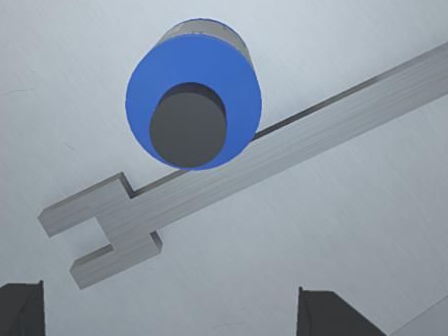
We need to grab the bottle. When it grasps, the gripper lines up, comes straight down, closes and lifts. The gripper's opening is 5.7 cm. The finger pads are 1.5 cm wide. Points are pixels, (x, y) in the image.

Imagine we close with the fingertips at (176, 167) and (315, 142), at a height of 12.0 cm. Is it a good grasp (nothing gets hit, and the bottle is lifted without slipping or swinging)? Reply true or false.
false
